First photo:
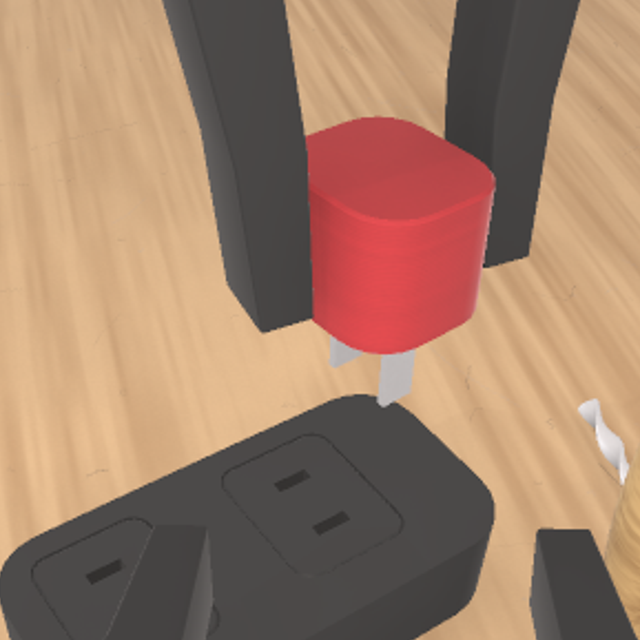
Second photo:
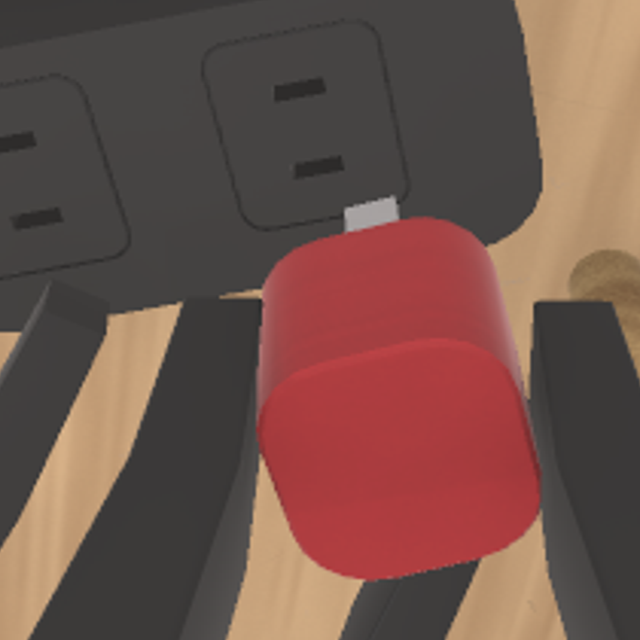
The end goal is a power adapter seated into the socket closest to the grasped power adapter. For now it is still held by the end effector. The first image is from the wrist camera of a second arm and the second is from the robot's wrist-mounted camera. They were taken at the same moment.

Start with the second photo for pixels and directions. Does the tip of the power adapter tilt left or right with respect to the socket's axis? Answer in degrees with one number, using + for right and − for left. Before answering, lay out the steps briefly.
Tip at (383, 248)
30 mm back along its center line: (396, 393)
If it were straight, that would be at (398, 401)
The difference has a component of 1.3 px left
At about 9.16 px/mm, that's 1.3 / 9.16 = 0.1 mm
Its back end leans asin(0.1 / 30) = 0° that way
Answer: 0
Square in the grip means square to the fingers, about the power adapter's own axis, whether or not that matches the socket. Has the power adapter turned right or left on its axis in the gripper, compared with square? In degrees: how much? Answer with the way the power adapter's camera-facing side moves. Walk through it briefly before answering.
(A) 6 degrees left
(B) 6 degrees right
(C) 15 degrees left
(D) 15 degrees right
Across its tip, its midline runs from (359, 254) to (408, 242)
Square in the fingers, that would run from (358, 248) to (409, 247)
So it's rolled about 15° left
Answer: C
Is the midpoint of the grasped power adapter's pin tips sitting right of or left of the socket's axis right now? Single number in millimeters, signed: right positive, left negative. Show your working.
Tip at (383, 248), socket at (308, 129)
Gap along the axis ≈ 28.8 mm
Pushed straight in, it lands at (373, 132)
Its miss has a component of 64.5 px right
Scale that way ≈ 7.19 px/mm
Offset = 64.5 / 7.19 = 9.0 mm
Answer: 9.0
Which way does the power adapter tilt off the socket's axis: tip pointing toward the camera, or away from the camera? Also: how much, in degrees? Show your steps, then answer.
If it were straight, the power adapter would be seen about 34° from end-on
It's seen about 32° from end-on
Its back end leans 34 - 32 = 2° toward the camera, so its tip points away from the camera
Answer: 2 degrees away
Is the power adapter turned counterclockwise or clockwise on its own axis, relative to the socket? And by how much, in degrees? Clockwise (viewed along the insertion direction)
4 degrees counterclockwise
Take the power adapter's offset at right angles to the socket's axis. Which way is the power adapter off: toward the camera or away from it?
Away from the camera, 1.1 mm.
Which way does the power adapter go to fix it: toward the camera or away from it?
Toward the camera, 1.1 mm.
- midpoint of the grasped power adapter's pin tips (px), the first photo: (369, 379)
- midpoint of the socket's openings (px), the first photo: (311, 501)
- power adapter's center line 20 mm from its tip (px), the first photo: (377, 286)
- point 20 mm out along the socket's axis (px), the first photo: (317, 426)
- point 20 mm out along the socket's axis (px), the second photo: (310, 206)
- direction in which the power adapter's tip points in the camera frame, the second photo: [-0.05, -0.52, 0.85]
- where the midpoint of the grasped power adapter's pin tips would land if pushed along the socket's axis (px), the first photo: (355, 490)
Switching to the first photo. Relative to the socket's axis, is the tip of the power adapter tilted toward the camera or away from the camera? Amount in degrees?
2 degrees toward
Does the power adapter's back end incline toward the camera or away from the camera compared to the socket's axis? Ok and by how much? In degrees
2 degrees away
